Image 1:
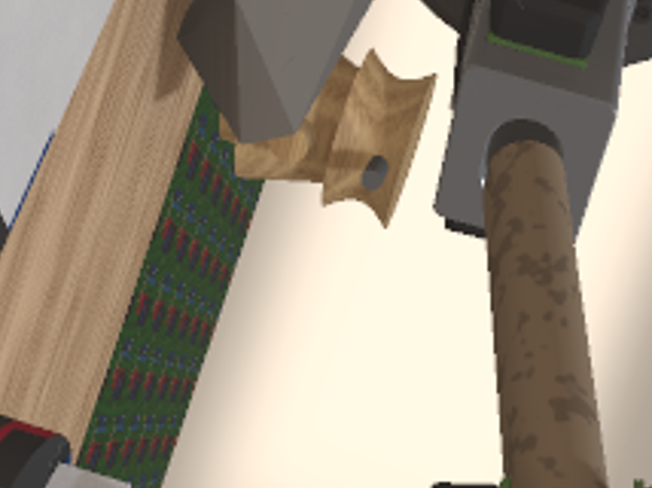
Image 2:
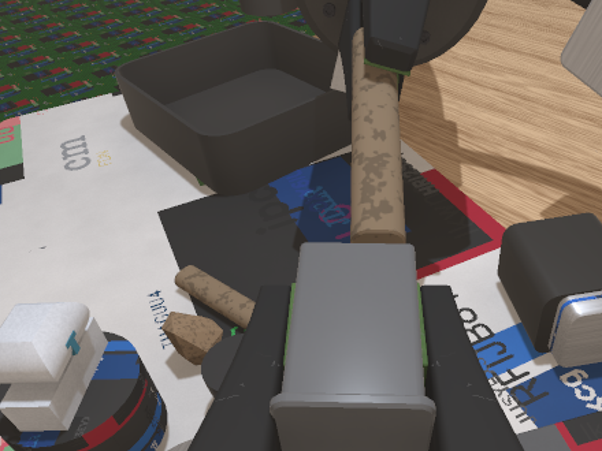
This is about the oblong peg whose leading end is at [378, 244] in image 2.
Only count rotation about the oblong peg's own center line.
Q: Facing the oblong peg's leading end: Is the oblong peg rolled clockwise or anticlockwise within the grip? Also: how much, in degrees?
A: 12 degrees anticlockwise
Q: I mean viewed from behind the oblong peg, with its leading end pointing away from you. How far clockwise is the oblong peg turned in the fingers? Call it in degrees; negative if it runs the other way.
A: +12
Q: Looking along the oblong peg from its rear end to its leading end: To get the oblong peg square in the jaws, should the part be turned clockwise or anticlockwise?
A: anticlockwise
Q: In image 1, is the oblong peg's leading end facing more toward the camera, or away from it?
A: away
